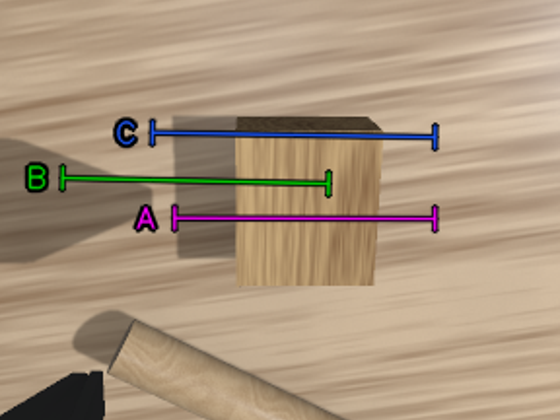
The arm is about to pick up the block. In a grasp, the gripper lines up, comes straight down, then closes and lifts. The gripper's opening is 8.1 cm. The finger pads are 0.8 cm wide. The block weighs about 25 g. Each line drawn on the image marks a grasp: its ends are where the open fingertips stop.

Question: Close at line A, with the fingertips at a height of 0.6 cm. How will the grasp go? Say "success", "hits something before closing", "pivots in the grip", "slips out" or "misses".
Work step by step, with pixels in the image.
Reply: Open fingertips: (174, 218) and (434, 218)
Way in: clear.
The fingers overlap it by 1.6 cm from their tips.
Width at the pads: 3.9 cm
Once gripped, the pads press on it head-on.
Weight: about 25 g
Center of mass: (303, 199), 0.8 cm horizontally from the middle of where it's gripped
The pads can hold that.
Answer: success
